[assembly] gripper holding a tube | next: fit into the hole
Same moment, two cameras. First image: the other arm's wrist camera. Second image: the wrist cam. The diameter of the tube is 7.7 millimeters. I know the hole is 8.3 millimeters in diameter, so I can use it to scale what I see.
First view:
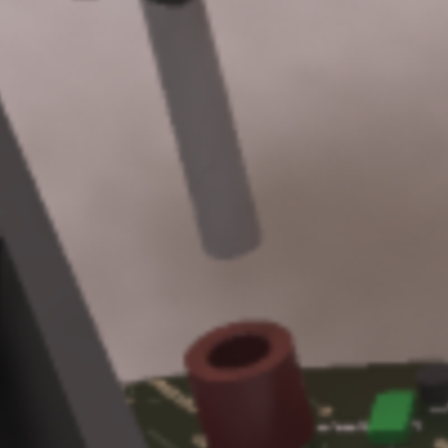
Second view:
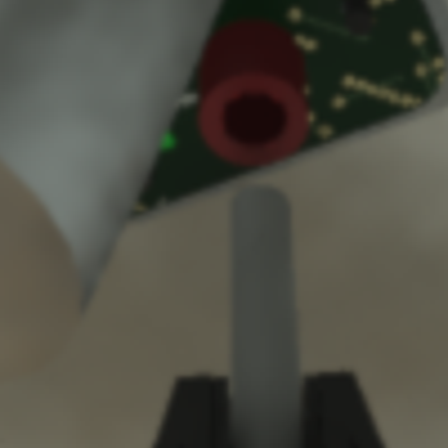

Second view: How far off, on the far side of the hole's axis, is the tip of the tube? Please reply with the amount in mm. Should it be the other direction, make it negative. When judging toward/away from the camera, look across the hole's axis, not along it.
4.3
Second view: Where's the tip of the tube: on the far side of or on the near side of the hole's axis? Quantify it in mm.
4.3 mm to the far side
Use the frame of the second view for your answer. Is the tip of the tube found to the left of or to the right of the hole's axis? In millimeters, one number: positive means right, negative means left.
0.4
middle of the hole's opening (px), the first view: [238, 350]
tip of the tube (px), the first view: [233, 243]
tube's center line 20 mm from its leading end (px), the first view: [197, 103]
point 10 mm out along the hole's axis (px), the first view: [220, 282]
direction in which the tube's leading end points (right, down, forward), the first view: [0.25, 0.90, 0.36]
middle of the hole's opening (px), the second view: [254, 121]
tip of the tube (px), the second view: [260, 209]
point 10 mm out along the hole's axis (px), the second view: [256, 167]
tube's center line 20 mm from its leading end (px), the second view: [263, 316]
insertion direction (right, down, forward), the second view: [-0.09, -0.71, 0.70]
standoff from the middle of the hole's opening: 13.0 mm
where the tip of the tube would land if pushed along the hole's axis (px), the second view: [258, 148]
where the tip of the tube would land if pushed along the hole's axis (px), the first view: [255, 332]
